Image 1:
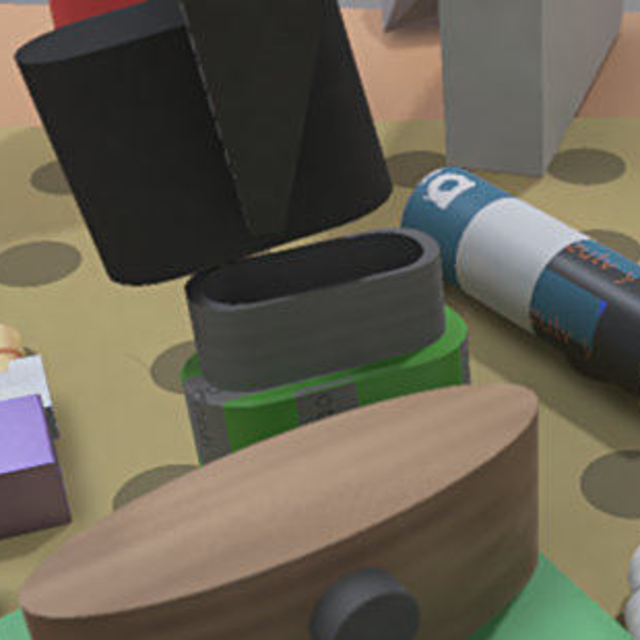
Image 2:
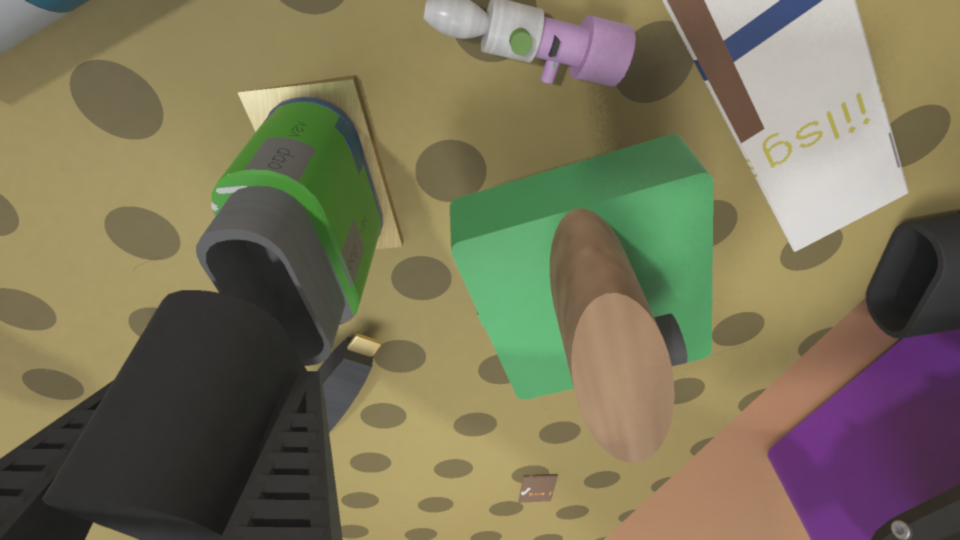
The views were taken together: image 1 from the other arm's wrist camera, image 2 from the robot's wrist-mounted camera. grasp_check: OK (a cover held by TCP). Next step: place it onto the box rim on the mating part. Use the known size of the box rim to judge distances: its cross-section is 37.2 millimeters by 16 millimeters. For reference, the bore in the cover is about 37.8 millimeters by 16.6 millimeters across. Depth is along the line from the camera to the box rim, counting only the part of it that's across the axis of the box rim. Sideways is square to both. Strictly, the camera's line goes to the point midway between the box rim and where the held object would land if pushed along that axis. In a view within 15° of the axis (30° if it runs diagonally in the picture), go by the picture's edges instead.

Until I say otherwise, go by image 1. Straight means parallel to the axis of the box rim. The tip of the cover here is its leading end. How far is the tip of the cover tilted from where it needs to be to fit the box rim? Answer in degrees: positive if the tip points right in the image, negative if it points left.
+9.7°

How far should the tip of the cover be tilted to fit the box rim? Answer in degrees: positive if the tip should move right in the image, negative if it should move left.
-9.7°

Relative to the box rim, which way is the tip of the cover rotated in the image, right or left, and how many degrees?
Right, 9.7 degrees

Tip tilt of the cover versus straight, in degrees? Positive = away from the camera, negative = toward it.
-3.2°

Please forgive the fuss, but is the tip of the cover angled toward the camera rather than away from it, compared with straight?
Yes

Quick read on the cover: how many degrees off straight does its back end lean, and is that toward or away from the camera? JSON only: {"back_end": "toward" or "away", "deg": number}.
{"back_end": "away", "deg": 3.2}

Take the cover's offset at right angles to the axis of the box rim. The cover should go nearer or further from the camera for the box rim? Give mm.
Nearer, 3.3 mm.

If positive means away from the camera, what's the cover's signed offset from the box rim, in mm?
+3.3 mm

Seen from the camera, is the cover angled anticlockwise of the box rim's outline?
No

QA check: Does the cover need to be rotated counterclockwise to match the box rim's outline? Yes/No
Yes

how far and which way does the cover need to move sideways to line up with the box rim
7.8 mm right
